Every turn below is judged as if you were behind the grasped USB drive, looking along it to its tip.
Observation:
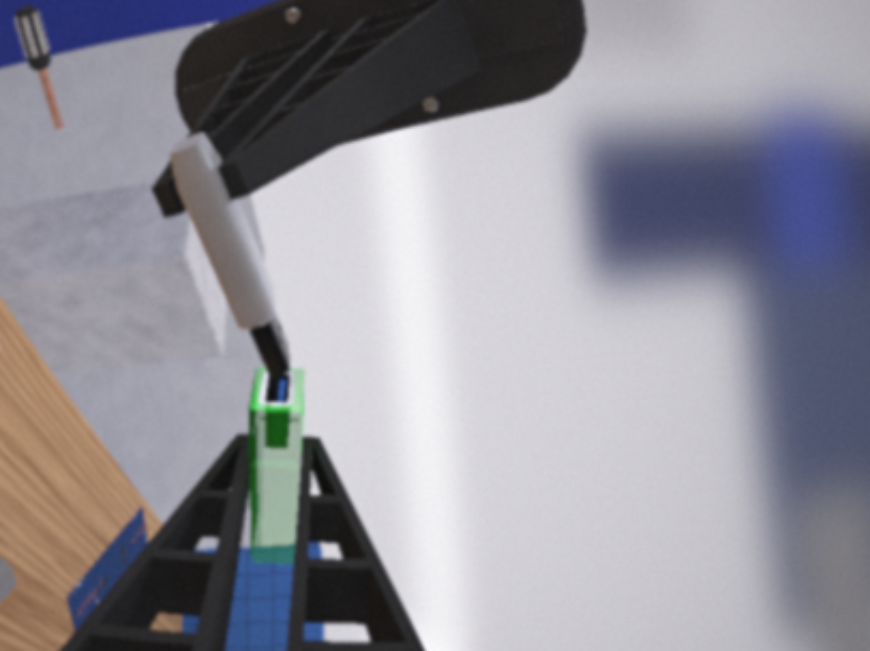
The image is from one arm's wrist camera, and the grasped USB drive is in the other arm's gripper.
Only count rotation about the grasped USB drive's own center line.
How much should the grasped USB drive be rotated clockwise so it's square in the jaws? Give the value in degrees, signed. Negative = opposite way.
22
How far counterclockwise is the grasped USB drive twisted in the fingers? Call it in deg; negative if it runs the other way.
22
